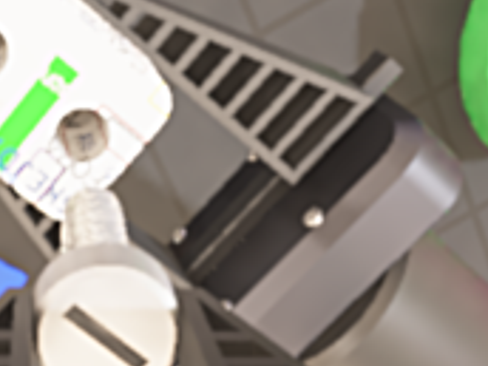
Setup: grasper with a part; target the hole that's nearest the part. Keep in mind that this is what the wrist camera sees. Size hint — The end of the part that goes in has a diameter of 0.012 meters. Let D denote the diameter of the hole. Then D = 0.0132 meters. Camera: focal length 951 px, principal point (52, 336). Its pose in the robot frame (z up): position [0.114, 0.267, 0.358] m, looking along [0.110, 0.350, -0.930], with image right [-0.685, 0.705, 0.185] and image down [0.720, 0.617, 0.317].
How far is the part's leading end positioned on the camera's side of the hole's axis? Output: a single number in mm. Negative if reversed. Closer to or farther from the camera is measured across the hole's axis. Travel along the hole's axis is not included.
-8
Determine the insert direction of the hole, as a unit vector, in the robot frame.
[-0.20, 0.00, -0.98]
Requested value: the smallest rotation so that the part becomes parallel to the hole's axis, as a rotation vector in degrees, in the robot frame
[-1, -2, 0]
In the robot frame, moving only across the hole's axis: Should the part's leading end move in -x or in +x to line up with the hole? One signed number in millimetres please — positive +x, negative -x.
-6
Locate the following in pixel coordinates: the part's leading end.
(91, 212)
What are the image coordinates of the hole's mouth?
(82, 135)
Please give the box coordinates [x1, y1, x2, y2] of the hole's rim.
[53, 106, 111, 164]
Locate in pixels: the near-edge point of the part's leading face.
(84, 186)
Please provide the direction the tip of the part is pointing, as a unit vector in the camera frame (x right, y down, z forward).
[-0.01, -0.46, 0.89]
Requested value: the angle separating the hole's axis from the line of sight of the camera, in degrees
16
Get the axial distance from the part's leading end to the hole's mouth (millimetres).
28
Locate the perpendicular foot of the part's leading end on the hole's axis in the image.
(92, 173)
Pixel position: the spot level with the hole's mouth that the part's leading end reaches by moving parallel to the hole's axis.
(81, 171)
